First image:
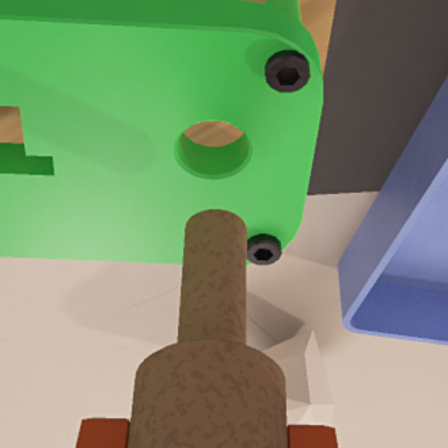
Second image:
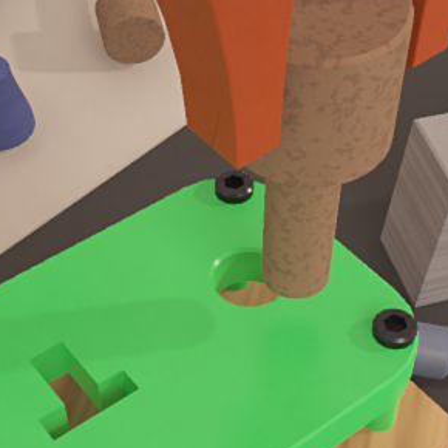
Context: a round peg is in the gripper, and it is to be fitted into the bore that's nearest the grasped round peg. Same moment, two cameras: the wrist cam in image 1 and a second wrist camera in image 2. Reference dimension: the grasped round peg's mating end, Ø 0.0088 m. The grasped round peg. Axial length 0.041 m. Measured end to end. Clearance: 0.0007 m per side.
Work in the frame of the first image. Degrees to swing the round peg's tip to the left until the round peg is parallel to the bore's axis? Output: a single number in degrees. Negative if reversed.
1
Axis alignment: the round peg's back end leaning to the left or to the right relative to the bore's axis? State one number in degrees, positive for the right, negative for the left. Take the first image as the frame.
-1
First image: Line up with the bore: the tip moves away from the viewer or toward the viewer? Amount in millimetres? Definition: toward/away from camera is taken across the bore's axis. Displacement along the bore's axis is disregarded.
8 mm toward
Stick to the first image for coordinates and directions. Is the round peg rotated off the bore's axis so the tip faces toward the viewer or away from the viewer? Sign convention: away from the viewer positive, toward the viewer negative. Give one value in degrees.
-2
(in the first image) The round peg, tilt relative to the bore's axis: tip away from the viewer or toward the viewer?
toward
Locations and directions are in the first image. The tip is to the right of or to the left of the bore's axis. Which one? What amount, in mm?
1 mm right
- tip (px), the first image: [215, 229]
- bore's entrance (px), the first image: [212, 150]
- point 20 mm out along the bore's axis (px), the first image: [211, 256]
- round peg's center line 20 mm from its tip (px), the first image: [211, 348]
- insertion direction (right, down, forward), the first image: [0.00, -0.71, 0.70]
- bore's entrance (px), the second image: [249, 276]
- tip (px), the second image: [295, 272]
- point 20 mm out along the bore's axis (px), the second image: [250, 168]
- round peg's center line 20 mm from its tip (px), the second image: [304, 160]
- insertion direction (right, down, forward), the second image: [0.01, 0.66, 0.75]
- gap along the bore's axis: 8 mm
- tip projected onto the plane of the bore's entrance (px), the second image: [293, 309]
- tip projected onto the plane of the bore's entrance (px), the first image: [216, 193]
